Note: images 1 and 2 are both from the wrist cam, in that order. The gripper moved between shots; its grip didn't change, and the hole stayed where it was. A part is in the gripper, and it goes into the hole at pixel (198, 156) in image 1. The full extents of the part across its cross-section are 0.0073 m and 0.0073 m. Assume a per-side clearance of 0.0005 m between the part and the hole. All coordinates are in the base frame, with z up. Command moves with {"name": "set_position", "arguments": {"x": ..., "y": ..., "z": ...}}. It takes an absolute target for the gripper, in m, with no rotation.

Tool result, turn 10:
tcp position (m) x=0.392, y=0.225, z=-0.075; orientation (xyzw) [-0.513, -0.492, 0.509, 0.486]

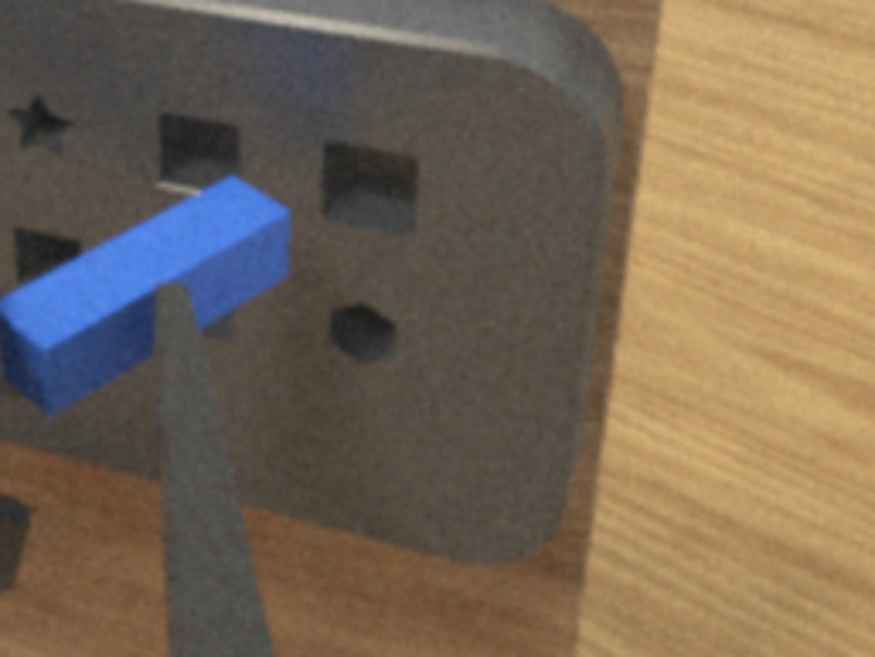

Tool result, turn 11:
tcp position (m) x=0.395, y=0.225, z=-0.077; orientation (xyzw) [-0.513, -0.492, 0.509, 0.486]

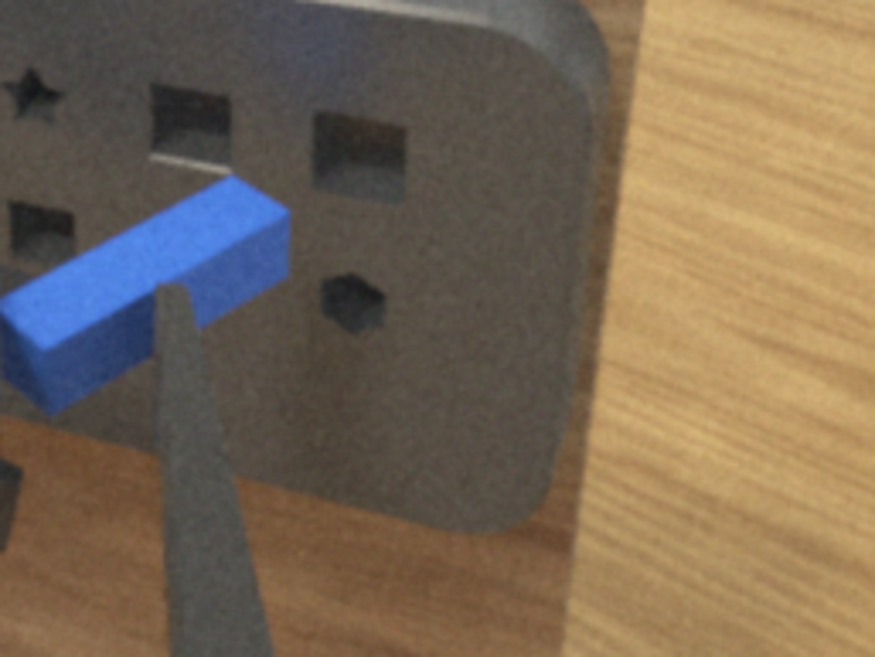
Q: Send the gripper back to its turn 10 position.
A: {"name": "set_position", "arguments": {"x": 0.392, "y": 0.225, "z": -0.075}}
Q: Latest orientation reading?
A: [-0.513, -0.492, 0.509, 0.486]
